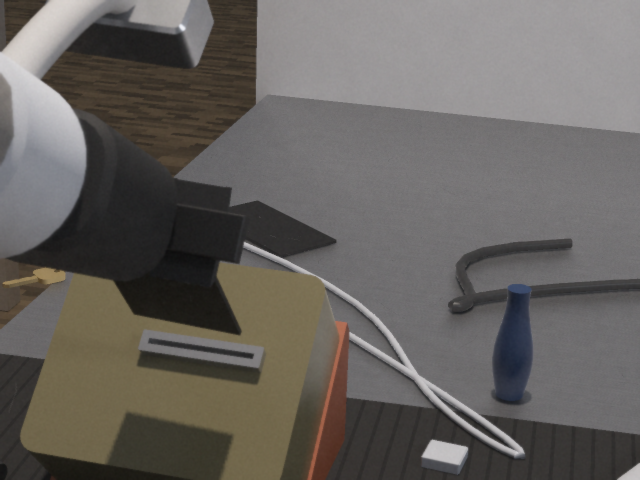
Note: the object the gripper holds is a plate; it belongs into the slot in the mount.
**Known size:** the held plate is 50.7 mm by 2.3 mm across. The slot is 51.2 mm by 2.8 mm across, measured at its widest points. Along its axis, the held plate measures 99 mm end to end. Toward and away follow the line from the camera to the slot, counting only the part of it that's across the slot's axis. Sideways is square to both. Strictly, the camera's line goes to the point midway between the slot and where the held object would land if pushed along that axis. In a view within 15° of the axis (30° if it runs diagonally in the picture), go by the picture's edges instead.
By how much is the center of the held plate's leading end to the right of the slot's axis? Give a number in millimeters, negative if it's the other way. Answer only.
0
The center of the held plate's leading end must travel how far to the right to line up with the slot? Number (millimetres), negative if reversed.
0
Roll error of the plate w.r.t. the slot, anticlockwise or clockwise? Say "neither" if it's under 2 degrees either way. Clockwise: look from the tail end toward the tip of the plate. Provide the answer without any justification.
Clockwise
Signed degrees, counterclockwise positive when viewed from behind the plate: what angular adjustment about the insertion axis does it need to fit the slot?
+3
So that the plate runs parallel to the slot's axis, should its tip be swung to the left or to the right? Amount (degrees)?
0 degrees
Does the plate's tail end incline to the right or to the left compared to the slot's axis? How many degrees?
0 degrees
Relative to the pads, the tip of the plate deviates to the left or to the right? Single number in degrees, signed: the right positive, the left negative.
0
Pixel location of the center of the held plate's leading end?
[187, 322]
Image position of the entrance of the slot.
[200, 348]
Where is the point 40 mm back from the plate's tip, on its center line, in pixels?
[165, 282]
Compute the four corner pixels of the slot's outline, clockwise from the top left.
[149, 337], [254, 353], [252, 359], [147, 343]
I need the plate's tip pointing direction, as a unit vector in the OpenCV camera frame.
[0.14, 0.47, 0.87]
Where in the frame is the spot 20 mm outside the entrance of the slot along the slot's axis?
[190, 330]
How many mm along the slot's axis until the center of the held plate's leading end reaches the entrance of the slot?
28 mm
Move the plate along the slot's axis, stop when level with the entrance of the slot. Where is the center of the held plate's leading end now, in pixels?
[200, 348]
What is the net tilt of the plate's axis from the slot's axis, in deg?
0 degrees
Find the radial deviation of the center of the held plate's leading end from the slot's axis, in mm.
0 mm
